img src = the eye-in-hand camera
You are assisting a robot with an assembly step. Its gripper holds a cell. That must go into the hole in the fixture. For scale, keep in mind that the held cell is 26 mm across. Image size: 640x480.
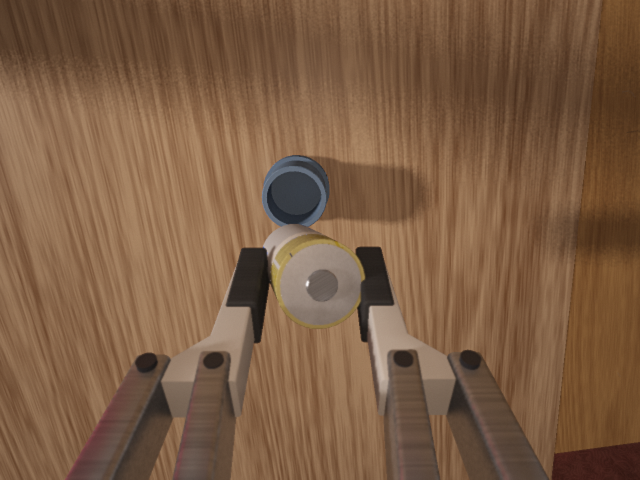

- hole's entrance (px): [294, 198]
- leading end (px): [293, 256]
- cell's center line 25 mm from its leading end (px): [305, 268]
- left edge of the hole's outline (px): [266, 198]
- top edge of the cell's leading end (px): [292, 223]
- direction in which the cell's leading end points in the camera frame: [-0.22, -0.12, 0.97]

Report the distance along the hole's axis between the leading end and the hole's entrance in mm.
Can't tell exactly from nearly end-on: roughly 39 to 60 mm. A look from the side would settle it.
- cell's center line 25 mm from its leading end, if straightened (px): [289, 281]
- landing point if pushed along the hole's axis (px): [298, 225]
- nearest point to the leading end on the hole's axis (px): [287, 223]

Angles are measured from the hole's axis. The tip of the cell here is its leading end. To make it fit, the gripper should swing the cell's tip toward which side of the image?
Right

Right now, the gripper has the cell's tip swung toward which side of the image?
Left

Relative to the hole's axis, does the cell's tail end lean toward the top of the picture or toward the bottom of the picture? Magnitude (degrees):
10 degrees up

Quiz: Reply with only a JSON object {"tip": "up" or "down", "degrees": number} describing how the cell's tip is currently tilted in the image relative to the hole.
{"tip": "down", "degrees": 10}

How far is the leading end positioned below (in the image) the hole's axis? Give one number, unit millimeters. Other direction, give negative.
13.6

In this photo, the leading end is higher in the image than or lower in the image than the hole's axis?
lower
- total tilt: 16 degrees
